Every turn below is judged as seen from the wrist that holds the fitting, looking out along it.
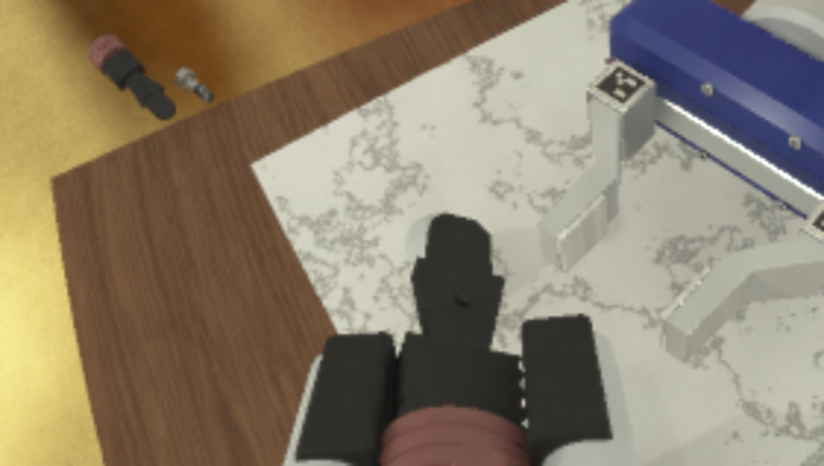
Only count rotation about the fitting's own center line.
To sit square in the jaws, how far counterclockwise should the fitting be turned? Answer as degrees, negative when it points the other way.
+23
